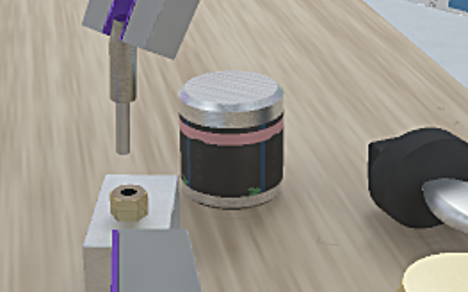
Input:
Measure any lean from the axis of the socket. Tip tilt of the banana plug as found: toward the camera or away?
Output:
As found, the tip is tilted 8.0° away from the camera.

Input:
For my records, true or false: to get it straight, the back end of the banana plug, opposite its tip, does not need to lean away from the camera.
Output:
False

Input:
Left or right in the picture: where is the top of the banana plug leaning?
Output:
Right

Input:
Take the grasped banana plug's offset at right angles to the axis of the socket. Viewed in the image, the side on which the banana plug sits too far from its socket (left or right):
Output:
Left

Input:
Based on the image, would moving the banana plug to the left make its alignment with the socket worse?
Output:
Yes
